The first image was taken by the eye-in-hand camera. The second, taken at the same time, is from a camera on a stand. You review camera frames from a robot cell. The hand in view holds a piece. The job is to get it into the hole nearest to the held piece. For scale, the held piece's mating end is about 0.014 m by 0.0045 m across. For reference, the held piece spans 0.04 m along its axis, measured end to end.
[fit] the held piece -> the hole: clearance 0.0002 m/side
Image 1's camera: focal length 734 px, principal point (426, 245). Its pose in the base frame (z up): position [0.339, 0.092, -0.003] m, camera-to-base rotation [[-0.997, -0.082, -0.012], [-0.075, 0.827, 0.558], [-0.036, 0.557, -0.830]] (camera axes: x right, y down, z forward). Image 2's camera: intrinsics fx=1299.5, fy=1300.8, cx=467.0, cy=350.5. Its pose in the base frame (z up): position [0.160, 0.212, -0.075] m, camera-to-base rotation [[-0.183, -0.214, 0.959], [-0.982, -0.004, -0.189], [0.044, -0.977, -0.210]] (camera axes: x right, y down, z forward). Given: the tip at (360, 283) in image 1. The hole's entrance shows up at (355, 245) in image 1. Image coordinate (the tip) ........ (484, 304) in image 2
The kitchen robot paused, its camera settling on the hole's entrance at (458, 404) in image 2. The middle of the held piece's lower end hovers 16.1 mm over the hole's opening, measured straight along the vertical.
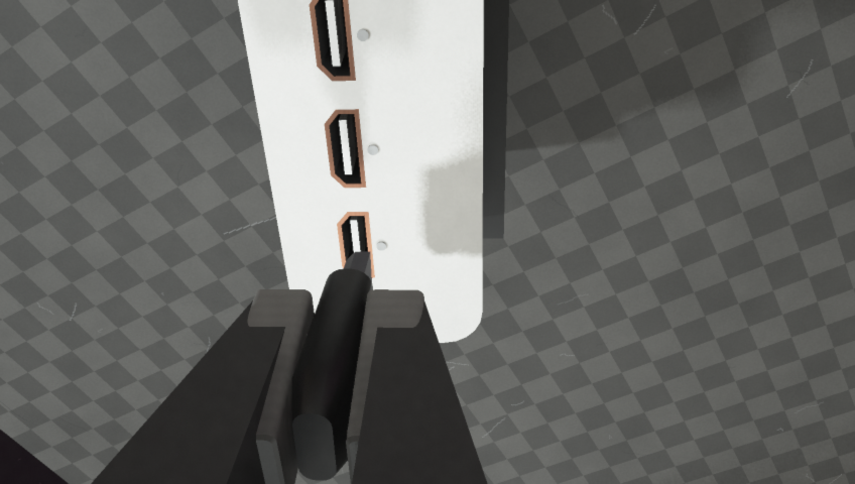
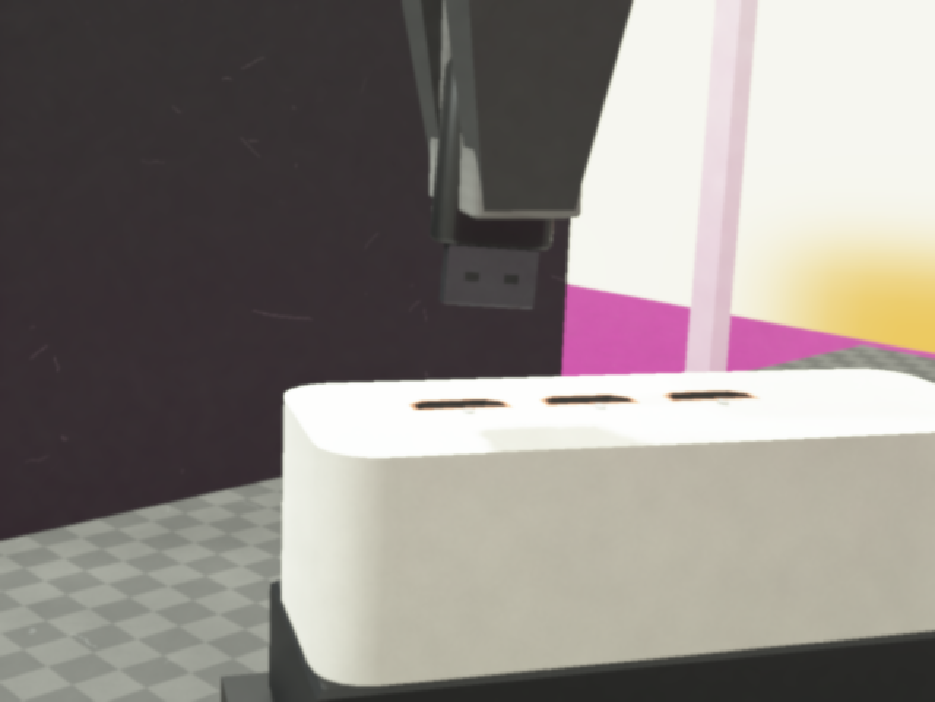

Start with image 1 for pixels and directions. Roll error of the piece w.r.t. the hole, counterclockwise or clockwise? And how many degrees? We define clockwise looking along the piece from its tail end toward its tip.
clockwise, 1 degree

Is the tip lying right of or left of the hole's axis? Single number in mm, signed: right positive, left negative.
2.2

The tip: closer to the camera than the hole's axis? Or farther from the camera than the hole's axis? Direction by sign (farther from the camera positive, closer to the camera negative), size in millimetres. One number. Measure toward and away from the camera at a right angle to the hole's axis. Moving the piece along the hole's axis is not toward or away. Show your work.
Image 1: tip at (360, 283), hole at (355, 245)
Image 2: tip at (484, 304), hole at (458, 404)
Let g be the gap along the axis, d the offset away from image 1's camera, and s the offset to the right in image 1
s ≈ 2.2 mm
In image 1 it looks 6.6 mm out along the axis: 0.57 g + 0.82 d - 0.01 s = 6.6
In image 2 it looks 15.1 mm out along the axis: 0.97 g - 0.01 d - 0.25 s = 15.1
Solving: g = 16.1 mm, d = -3.1 mm
Answer: -3.1

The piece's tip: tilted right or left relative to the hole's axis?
right

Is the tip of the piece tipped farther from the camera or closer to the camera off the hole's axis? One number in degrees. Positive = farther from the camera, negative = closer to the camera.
3

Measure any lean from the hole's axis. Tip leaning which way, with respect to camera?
Away from the camera.
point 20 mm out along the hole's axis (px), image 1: (342, 308)
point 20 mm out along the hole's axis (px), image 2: (464, 276)
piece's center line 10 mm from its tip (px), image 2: (491, 238)
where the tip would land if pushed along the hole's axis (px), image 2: (479, 408)
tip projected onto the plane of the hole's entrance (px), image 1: (369, 235)
